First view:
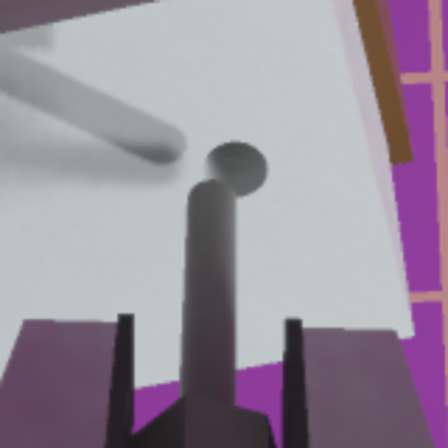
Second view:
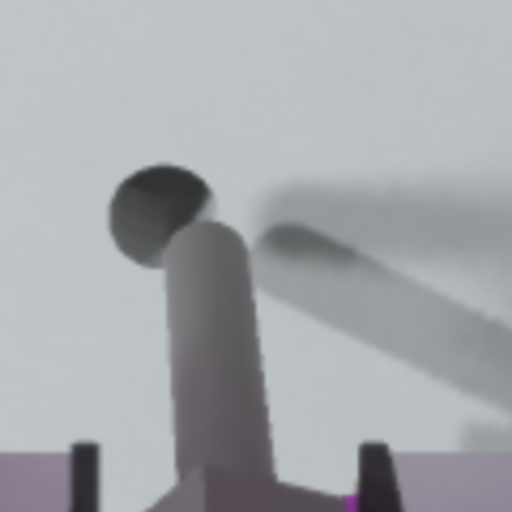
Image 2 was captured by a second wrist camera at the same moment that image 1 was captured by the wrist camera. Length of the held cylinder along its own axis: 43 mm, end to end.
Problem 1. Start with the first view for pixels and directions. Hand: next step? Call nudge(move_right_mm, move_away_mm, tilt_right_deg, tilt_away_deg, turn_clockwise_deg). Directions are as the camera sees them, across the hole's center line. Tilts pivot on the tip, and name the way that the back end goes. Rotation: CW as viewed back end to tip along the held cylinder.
nudge(2.2, 0.3, 0, 2, 0)
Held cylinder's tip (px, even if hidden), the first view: [212, 198]
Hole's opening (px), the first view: [235, 169]
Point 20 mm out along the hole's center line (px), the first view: [236, 301]
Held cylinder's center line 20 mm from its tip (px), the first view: [209, 331]
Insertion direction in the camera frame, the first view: [0.03, -0.37, 0.93]
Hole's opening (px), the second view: [163, 217]
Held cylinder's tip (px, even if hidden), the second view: [206, 256]
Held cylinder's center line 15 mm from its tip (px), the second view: [217, 378]
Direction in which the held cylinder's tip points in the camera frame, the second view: [0.00, -0.46, 0.89]
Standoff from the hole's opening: 5 mm
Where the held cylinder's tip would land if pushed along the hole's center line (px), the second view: [203, 222]
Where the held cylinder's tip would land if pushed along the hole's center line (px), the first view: [212, 166]
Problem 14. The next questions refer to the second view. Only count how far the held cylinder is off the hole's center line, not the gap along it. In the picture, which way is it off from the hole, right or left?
right
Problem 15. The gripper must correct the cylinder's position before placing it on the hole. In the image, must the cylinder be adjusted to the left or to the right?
To the left
